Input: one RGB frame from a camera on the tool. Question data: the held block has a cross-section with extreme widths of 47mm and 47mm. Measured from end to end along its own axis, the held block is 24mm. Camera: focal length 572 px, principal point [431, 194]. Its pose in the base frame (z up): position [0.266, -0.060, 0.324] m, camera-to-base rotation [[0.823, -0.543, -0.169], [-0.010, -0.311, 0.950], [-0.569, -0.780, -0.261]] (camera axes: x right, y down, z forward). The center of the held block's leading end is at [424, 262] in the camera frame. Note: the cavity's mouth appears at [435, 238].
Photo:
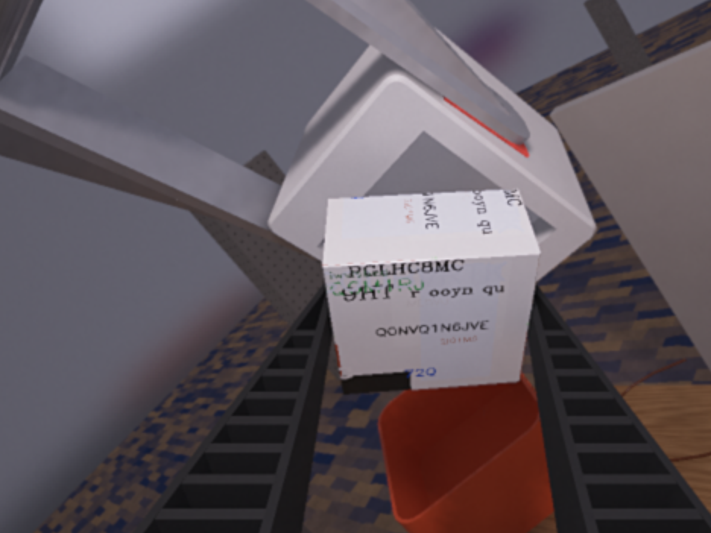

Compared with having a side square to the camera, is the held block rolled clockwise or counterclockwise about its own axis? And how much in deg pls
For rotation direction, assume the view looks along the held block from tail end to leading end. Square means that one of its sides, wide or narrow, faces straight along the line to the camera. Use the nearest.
5° clockwise

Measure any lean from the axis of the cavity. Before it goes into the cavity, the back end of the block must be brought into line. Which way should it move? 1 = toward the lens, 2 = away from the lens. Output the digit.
1

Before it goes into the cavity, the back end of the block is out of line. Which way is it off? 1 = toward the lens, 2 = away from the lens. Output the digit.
2

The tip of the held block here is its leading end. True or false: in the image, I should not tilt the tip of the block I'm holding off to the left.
True

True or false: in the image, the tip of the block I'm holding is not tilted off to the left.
False

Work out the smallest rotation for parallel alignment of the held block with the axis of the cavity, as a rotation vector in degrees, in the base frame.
[-6, 1, -2]

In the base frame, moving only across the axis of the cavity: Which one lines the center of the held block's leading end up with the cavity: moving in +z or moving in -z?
-z

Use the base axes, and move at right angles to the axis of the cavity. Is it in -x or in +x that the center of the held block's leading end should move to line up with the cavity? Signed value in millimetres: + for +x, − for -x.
+2

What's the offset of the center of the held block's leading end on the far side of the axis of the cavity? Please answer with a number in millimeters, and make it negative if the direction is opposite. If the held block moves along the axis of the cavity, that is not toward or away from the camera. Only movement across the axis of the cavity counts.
0

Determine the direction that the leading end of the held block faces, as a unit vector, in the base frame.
[0.12, 0.94, 0.32]
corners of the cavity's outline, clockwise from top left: [423, 130], [556, 229], [444, 323], [316, 246]
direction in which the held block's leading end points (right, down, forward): [-0.09, -0.60, 0.79]
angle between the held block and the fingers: 7°

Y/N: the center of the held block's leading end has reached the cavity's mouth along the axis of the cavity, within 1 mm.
no
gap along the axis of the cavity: 11 mm
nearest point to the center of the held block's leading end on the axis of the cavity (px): [435, 262]
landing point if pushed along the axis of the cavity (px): [425, 237]
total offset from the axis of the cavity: 3 mm
